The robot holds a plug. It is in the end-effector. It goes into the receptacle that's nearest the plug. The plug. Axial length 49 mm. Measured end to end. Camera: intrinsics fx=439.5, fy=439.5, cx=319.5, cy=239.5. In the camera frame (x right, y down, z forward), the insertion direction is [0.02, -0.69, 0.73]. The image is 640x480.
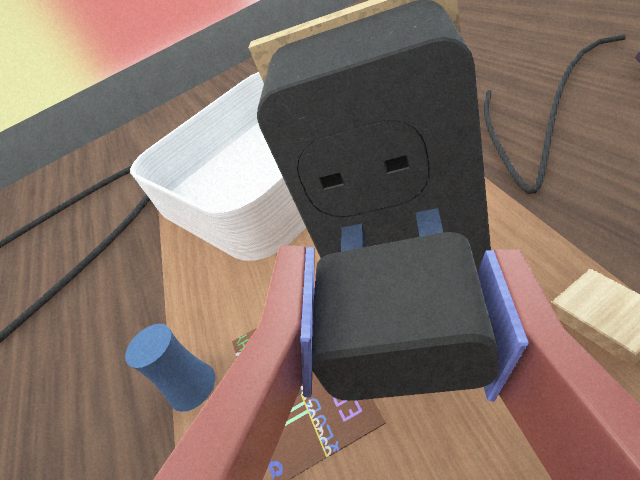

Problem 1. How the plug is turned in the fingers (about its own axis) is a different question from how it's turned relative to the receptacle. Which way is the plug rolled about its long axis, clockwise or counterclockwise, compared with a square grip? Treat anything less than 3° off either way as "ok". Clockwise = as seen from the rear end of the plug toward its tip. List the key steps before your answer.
Across its tip, its midline runs from (343, 231) to (438, 211)
Square in the fingers, that would run from (341, 220) to (438, 223)
So it's rolled about 18° counterclockwise
Answer: Counterclockwise
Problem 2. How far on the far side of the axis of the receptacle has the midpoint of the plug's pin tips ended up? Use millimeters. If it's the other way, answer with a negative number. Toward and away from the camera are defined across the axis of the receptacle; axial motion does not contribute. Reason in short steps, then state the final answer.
Tip at (389, 221), receptacle at (363, 173)
Gap along the axis ≈ 22.2 mm
Pushed straight in, it lands at (383, 177)
Its miss has a component of 7.1 px away from the camera
Scale that way ≈ 2.5 px/mm
Offset = 7.1 / 2.5 = 2.8 mm
Answer: 2.8
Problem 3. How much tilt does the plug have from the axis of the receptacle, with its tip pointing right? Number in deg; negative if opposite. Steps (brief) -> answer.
Tip at (389, 221)
30 mm back along its center line: (397, 304)
If it were straight, that would be at (401, 302)
The difference has a component of 4.3 px left
At about 4.14 px/mm, that's 4.3 / 4.14 = 1.0 mm
Its rear end leans asin(1.0 / 30) = 2° that way, so its tip points right
Answer: 2
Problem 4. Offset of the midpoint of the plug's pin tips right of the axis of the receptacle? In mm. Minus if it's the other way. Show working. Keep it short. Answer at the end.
Tip at (389, 221), receptacle at (363, 173)
Gap along the axis ≈ 22.2 mm
Pushed straight in, it lands at (383, 177)
Its miss has a component of 19.0 px right
Scale that way ≈ 3.07 px/mm
Offset = 19.0 / 3.07 = 6.2 mm
Answer: 6.2
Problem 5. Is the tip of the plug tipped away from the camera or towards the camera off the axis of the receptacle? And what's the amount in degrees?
Towards, 1°
